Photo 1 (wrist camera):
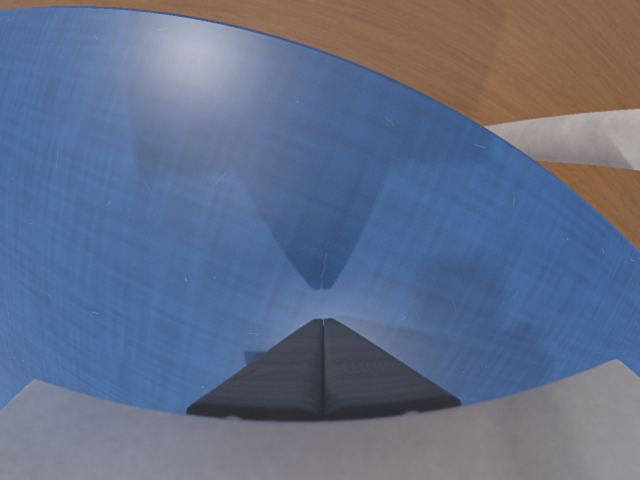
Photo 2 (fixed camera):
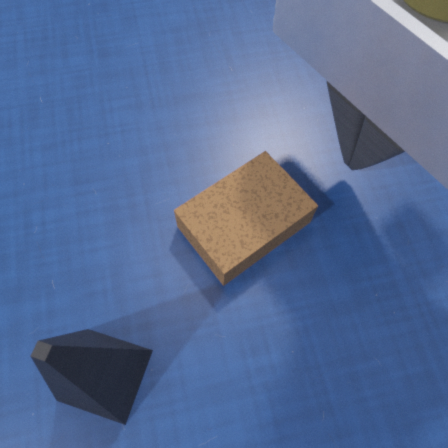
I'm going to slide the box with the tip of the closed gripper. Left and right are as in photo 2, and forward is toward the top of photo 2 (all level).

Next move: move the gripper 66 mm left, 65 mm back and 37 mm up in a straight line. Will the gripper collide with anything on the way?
No.
